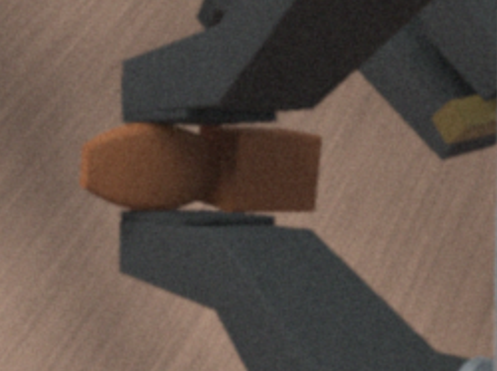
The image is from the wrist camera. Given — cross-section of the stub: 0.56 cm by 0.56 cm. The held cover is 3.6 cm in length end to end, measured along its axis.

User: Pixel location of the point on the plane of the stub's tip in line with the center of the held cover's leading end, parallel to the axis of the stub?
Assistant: [440, 136]
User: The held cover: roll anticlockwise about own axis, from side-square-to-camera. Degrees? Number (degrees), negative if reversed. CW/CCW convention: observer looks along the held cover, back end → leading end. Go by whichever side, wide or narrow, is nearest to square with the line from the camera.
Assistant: -7
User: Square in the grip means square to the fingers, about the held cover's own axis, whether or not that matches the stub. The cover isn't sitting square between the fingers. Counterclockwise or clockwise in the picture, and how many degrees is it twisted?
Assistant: Clockwise, 7°
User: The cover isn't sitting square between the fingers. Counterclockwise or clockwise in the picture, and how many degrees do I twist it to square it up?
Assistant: Counterclockwise, 7°
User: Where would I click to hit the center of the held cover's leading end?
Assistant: [297, 169]
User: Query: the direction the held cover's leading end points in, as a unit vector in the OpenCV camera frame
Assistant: [0.90, 0.01, 0.44]
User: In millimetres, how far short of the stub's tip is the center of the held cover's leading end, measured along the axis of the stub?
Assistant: 31.5 mm
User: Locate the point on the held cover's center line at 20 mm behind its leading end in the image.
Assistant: [184, 167]
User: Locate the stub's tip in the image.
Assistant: [449, 122]
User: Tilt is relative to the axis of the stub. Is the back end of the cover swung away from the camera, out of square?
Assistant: Yes
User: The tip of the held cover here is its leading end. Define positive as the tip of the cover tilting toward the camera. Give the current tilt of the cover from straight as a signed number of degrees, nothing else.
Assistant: 2
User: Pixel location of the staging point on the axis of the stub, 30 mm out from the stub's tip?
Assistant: [312, 152]
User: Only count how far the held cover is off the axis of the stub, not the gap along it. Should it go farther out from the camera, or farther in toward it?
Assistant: Farther in toward the camera, 2.6 mm.
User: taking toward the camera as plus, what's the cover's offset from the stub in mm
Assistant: -2.6 mm
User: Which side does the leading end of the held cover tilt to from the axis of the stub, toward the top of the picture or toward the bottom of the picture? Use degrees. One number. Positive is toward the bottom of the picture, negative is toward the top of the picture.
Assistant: 11
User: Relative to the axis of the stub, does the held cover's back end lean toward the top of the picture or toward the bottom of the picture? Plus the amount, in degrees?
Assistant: 11 degrees up
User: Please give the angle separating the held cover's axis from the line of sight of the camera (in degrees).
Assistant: 55
